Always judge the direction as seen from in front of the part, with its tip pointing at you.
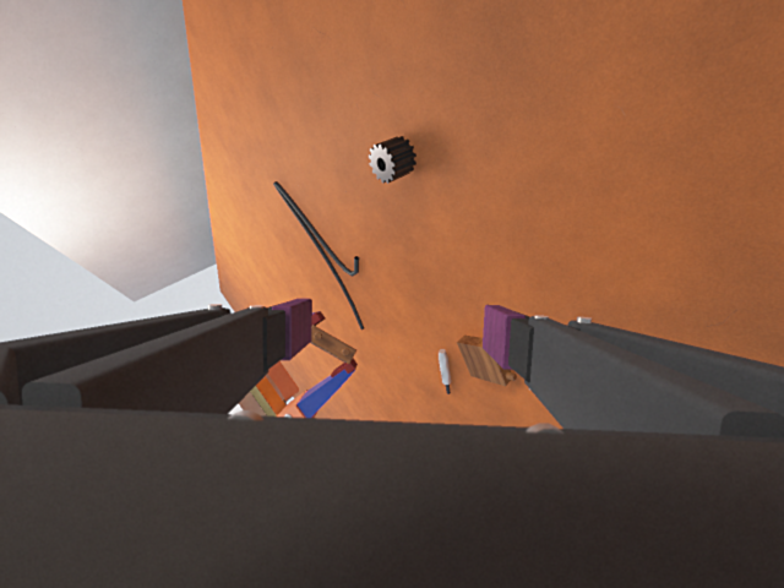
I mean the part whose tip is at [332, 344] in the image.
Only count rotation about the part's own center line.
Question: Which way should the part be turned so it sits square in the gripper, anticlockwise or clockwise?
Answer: Clockwise

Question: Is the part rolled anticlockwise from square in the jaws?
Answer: Yes
